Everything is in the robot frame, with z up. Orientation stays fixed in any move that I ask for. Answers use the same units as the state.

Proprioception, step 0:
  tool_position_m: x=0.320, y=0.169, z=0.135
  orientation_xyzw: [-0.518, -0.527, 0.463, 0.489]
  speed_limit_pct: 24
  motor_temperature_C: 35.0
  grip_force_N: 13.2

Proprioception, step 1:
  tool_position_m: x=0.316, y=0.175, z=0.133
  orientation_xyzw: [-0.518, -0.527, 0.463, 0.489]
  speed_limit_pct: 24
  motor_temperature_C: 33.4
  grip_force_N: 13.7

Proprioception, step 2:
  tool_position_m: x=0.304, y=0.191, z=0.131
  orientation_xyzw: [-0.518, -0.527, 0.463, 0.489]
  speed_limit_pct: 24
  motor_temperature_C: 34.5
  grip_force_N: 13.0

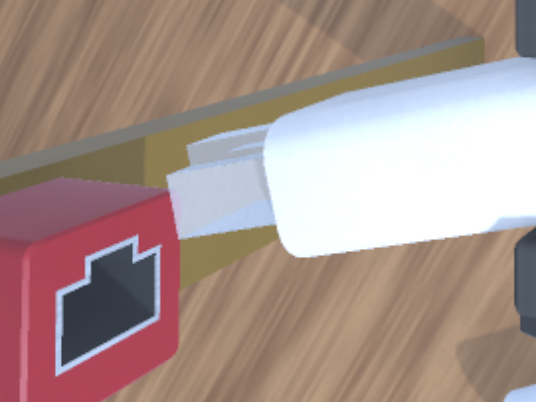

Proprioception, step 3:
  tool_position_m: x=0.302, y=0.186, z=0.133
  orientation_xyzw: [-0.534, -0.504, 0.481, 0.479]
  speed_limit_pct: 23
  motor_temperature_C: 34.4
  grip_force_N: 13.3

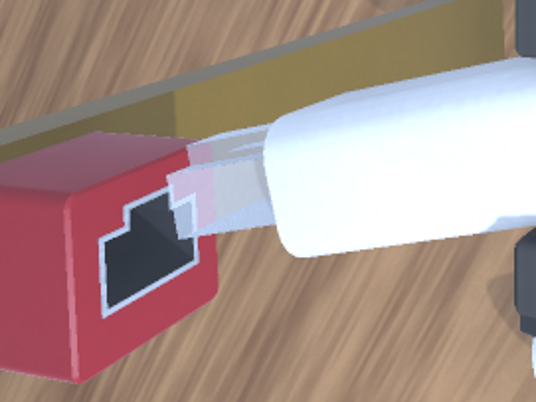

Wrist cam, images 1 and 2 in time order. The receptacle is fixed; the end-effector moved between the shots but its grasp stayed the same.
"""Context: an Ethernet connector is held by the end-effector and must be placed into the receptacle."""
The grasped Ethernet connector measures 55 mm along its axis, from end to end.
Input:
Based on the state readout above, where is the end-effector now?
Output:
x=0.302, y=0.186, z=0.133
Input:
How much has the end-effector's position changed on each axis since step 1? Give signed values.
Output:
x=-0.014, y=0.011, z=0.000
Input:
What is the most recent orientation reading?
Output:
[-0.534, -0.504, 0.481, 0.479]
